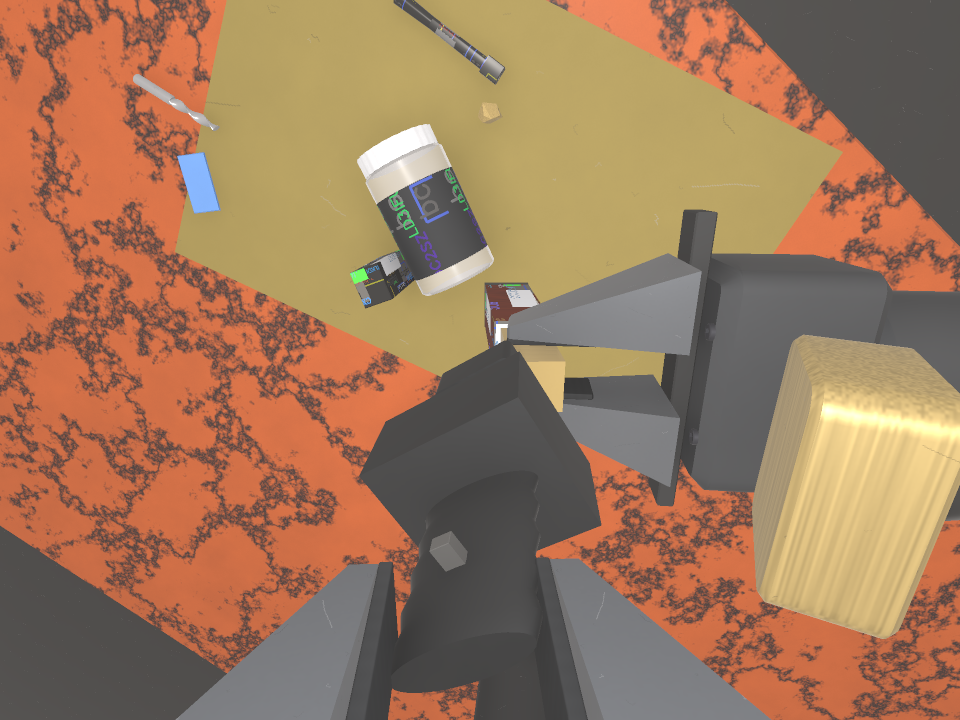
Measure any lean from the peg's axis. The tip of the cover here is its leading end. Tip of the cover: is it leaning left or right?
Right.

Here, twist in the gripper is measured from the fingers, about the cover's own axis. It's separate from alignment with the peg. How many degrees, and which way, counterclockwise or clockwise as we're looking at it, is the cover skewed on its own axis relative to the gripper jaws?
32 degrees counterclockwise

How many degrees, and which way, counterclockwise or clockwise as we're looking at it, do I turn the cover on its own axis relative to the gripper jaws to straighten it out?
32 degrees clockwise

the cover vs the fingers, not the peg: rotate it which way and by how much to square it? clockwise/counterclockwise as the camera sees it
clockwise, 32°

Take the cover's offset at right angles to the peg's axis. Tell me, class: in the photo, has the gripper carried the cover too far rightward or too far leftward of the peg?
It has carried it too far leftward.

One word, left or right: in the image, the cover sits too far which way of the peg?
left

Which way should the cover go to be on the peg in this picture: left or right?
right

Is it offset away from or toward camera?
Toward

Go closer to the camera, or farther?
Farther.

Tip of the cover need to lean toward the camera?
No

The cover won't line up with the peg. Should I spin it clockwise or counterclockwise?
Spin it 32° clockwise.

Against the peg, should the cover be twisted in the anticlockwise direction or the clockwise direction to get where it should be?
clockwise

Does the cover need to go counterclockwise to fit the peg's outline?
No
